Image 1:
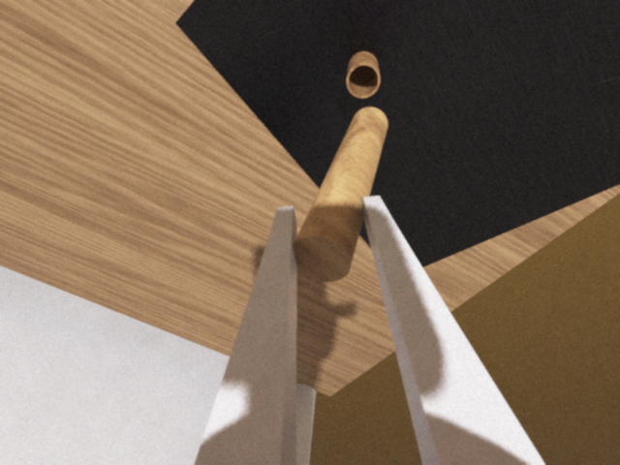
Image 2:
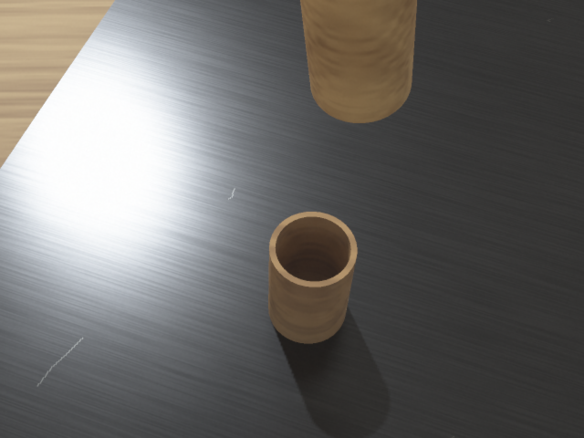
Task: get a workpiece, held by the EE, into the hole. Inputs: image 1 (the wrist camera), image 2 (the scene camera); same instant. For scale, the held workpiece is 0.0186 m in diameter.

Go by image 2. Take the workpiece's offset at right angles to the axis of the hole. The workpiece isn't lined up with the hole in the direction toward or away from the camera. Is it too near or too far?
Too near
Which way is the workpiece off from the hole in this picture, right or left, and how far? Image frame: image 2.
Right, 5.6 mm
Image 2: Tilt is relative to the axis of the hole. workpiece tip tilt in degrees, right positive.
6
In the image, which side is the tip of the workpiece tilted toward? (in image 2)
Right
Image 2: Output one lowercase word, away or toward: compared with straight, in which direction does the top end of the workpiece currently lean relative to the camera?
toward
